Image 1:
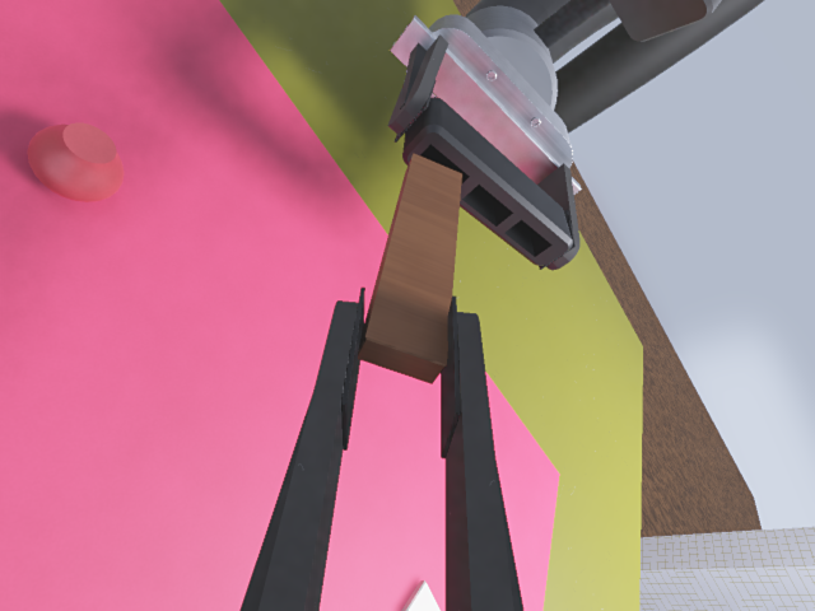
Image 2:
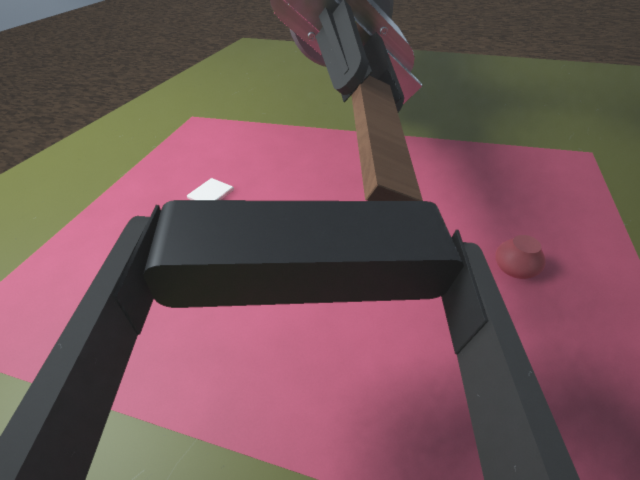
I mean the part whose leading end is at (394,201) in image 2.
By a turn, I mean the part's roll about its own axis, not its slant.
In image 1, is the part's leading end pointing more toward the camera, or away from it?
away
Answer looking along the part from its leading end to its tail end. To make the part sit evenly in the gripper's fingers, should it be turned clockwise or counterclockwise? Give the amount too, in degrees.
clockwise, 16 degrees
